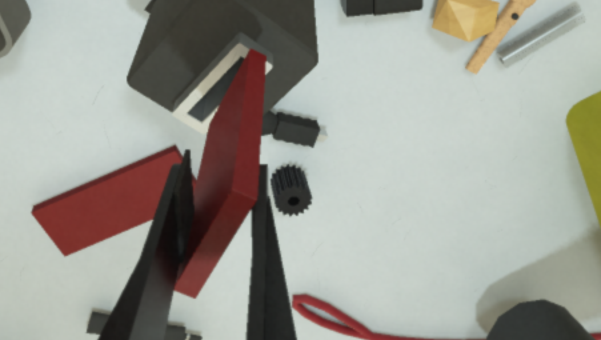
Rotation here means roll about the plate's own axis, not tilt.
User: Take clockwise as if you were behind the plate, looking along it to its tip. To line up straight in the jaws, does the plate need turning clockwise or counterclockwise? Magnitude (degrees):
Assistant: 28° counterclockwise
